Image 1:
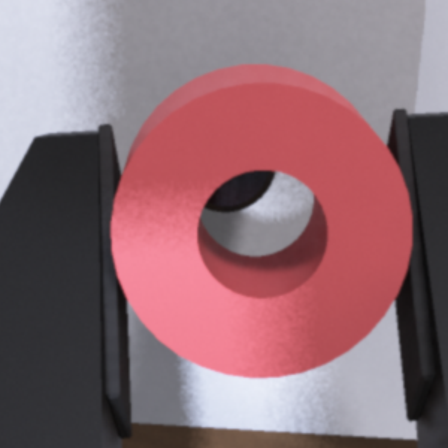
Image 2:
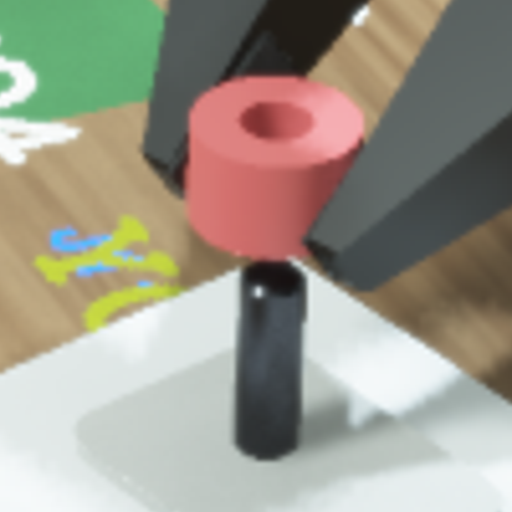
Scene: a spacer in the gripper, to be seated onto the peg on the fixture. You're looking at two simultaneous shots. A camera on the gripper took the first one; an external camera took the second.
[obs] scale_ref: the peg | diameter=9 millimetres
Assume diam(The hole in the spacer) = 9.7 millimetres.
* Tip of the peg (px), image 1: (225, 163)
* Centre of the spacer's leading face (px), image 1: (255, 199)
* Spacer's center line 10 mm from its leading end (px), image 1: (260, 223)
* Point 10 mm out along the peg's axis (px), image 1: (227, 183)
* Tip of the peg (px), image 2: (273, 274)
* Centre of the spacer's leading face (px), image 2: (272, 214)
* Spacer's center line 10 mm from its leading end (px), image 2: (275, 148)
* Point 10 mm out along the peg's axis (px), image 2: (276, 209)
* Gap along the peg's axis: 7.3 mm
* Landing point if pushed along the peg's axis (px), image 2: (270, 262)
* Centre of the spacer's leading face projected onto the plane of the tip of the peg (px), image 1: (252, 183)
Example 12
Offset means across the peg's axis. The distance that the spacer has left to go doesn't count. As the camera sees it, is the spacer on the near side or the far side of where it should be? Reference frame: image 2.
the far side
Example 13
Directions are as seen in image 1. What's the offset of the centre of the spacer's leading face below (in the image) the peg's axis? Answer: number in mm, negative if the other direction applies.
1.8
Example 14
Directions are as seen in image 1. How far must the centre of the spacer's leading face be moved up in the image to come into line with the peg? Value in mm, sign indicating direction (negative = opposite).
1.8
